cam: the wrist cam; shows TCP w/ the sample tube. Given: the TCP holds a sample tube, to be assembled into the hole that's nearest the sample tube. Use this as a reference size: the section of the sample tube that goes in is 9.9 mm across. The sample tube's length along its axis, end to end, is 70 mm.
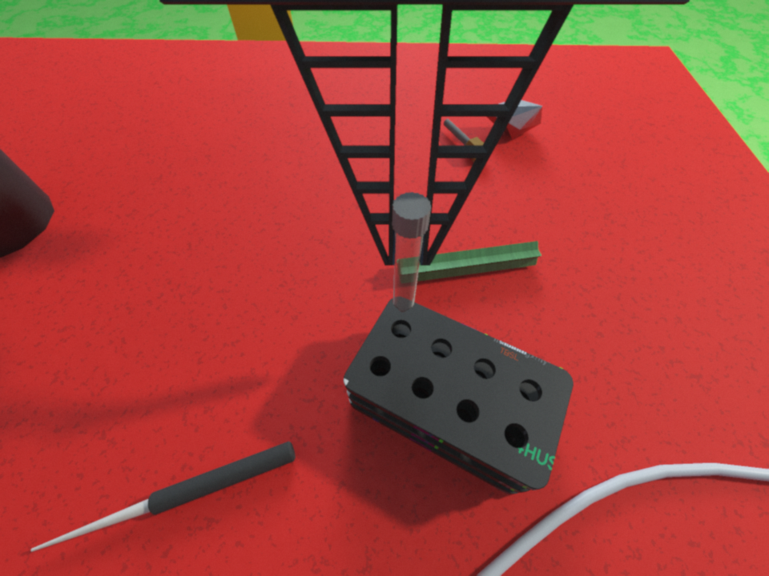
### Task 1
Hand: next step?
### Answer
Move the sample tube 3 mm to the near side. Then slide it straight in.
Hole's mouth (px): [401, 328]
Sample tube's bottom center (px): [402, 310]
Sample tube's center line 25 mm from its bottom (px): [405, 282]
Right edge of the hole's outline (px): [411, 329]
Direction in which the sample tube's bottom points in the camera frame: [0.00, 0.53, 0.85]
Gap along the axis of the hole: 15 mm
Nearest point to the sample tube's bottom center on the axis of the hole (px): [402, 315]
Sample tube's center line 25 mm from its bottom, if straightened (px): [405, 282]
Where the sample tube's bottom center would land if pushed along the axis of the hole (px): [401, 324]
